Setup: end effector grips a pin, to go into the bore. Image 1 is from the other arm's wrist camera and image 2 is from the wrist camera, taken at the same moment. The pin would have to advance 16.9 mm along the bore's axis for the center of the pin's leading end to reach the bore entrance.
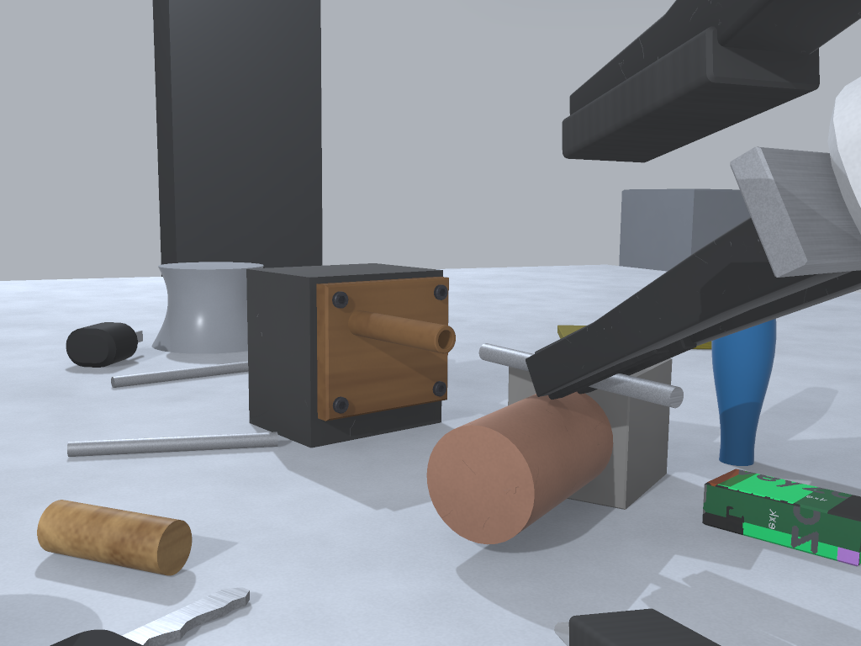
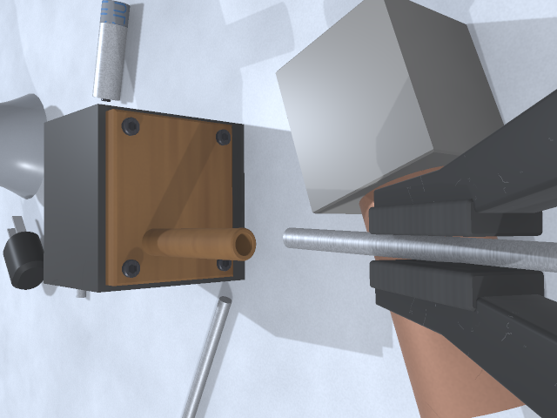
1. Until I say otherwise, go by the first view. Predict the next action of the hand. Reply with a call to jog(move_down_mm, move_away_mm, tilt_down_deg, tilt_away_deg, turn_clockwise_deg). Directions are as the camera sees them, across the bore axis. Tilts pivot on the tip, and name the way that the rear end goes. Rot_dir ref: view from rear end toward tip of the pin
jog(-1.4, -2.3, -2, 2, 0)

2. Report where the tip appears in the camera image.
x=485, y=351

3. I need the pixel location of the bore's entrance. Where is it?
x=445, y=339

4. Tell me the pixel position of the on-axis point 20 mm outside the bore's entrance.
x=488, y=347

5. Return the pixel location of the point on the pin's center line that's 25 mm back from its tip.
x=541, y=365

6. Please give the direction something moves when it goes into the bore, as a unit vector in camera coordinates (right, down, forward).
[-0.64, -0.11, 0.76]

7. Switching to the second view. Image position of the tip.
x=290, y=237

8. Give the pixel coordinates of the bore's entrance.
x=244, y=244

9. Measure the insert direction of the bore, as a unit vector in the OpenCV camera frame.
[-0.67, 0.03, 0.74]

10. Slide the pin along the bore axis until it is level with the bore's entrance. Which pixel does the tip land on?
x=249, y=237

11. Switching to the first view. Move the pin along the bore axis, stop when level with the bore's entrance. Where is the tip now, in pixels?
x=450, y=344
